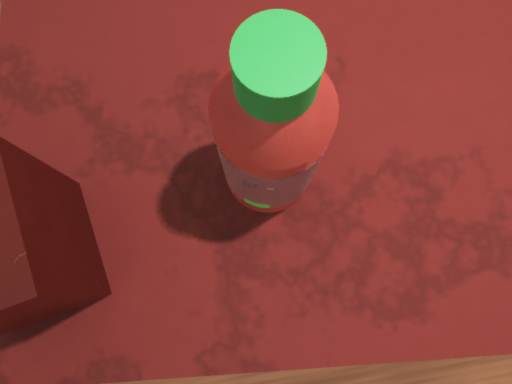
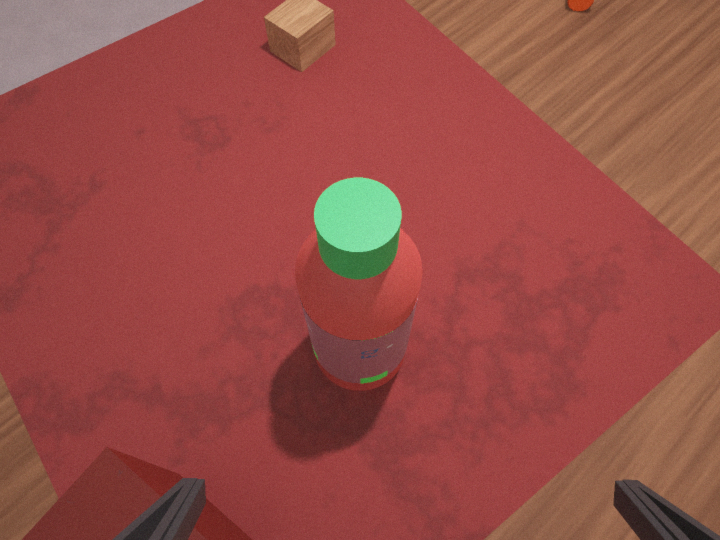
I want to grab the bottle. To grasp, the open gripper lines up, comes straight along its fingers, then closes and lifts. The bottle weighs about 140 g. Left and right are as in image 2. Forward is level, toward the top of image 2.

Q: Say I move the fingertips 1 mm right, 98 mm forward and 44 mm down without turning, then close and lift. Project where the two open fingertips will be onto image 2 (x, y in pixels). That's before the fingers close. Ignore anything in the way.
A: (272, 216) and (513, 217)

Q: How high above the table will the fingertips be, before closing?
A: 107 mm

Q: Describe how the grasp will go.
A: It's held firmly, and lifts cleanly.
